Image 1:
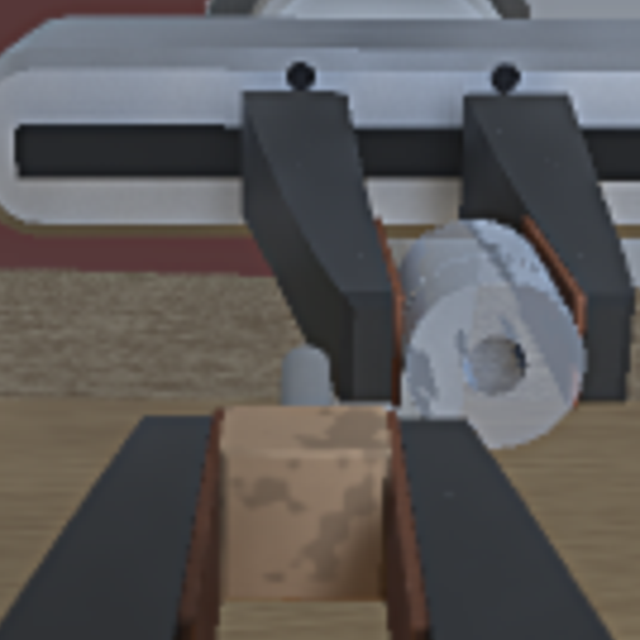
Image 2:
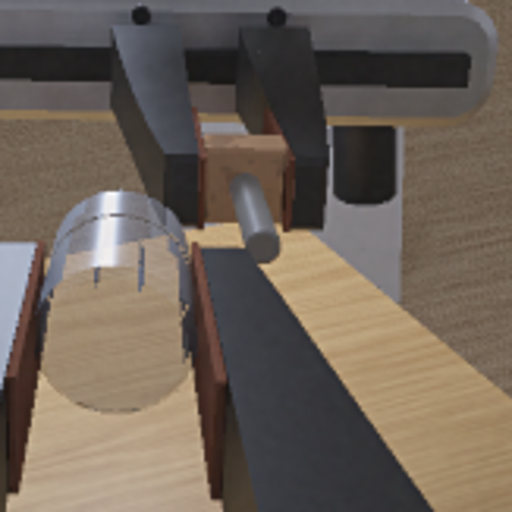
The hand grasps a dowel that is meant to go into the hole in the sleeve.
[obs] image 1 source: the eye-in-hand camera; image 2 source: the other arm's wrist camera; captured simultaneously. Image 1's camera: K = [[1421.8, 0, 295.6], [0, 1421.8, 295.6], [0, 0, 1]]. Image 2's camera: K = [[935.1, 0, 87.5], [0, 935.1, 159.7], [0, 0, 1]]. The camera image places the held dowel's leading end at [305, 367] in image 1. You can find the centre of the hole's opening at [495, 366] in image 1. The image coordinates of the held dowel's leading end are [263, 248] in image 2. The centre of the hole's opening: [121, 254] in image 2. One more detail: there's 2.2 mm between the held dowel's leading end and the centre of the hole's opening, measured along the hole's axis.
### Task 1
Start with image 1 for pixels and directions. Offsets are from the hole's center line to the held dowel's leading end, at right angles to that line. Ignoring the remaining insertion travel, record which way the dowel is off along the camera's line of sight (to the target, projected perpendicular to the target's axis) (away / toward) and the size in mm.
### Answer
Toward, 3.9 mm
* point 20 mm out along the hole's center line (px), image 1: [525, 450]
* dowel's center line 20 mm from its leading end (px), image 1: [304, 453]
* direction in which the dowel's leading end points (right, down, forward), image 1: [0.01, -0.30, 0.95]
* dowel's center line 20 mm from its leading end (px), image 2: [248, 196]
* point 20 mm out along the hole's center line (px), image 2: [124, 201]
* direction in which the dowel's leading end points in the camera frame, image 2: [-0.06, 0.29, -0.95]
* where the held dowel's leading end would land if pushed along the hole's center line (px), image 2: [265, 255]
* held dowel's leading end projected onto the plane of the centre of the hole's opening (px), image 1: [305, 360]
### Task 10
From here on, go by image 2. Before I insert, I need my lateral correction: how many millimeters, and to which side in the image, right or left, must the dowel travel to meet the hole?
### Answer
18.1 mm, left
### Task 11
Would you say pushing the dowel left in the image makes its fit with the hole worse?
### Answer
No
